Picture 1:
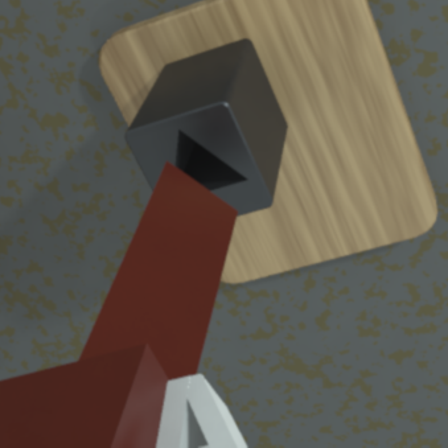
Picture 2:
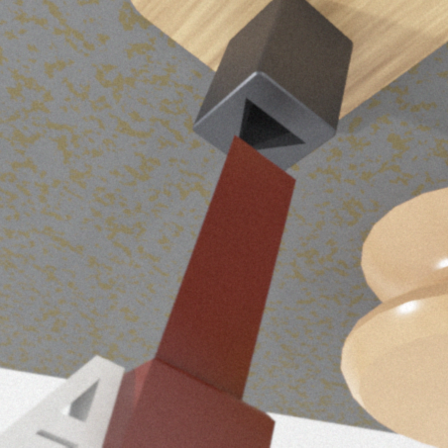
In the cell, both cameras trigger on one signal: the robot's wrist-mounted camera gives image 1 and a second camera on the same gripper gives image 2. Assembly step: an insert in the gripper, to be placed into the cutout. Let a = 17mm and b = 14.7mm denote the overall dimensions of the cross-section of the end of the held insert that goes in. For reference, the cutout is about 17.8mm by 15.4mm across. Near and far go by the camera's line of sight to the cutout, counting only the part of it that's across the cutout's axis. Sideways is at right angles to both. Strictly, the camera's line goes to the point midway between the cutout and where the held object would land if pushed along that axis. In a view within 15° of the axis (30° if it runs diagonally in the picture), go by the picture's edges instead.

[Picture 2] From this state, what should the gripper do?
It's lined up and straight, so push it straight in.
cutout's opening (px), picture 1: [199, 170]
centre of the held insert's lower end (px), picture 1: [188, 202]
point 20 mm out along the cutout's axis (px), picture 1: [179, 226]
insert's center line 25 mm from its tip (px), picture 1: [158, 284]
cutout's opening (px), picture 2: [262, 132]
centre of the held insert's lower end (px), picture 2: [252, 168]
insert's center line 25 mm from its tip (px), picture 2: [222, 260]
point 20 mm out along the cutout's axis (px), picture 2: [242, 196]
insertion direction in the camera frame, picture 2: [0.12, -0.71, 0.69]
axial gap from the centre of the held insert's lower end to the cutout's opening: 12 mm
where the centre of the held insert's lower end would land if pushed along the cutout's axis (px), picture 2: [263, 131]
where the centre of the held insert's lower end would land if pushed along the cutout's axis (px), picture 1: [199, 171]
